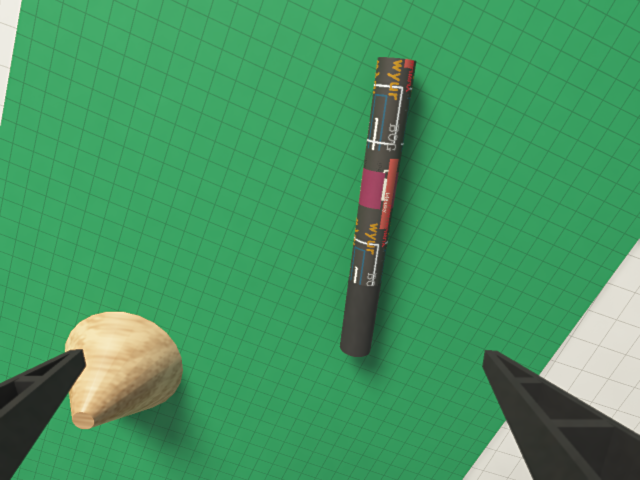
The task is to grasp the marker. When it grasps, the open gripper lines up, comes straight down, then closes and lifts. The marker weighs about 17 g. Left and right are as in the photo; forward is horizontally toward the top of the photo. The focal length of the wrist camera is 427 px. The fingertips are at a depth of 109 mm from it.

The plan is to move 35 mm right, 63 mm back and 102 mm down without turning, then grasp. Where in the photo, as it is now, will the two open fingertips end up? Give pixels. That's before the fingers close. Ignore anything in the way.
(273, 342) and (465, 342)

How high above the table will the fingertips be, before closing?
5 mm

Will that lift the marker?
Yes.
